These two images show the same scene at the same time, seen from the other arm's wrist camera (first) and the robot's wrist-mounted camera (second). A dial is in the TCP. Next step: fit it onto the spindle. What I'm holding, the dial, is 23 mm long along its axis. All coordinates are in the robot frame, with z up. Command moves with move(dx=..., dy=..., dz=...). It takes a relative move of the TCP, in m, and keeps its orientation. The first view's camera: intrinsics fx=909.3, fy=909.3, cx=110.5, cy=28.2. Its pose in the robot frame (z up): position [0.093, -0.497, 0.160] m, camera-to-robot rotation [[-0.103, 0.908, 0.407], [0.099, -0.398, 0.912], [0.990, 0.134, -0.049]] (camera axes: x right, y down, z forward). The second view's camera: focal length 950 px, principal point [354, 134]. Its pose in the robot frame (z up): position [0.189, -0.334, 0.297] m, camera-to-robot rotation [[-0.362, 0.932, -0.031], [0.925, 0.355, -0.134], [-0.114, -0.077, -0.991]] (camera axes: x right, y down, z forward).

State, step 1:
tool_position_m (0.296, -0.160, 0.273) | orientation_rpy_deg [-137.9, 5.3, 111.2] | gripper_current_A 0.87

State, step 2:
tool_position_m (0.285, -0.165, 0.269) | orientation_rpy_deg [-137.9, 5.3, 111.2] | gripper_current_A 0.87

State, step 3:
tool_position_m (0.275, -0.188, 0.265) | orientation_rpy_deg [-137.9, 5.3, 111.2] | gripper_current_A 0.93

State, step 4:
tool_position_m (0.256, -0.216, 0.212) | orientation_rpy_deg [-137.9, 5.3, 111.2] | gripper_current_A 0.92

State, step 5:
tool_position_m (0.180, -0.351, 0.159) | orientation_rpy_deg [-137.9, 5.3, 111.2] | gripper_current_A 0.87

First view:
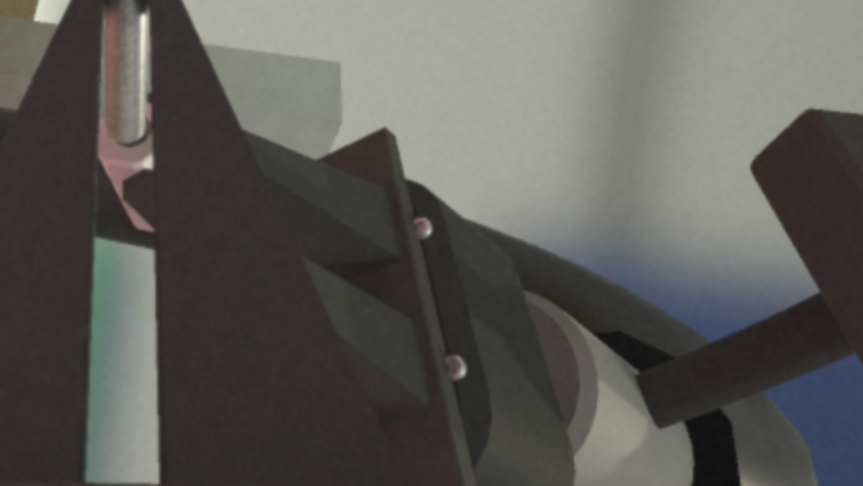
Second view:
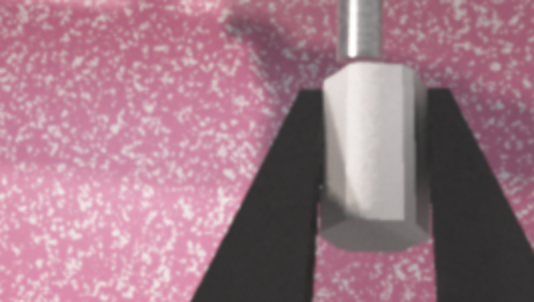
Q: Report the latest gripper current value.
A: 0.87 A
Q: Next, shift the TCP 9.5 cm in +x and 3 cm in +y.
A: move(dx=0.095, dy=0.030, dz=0.000)
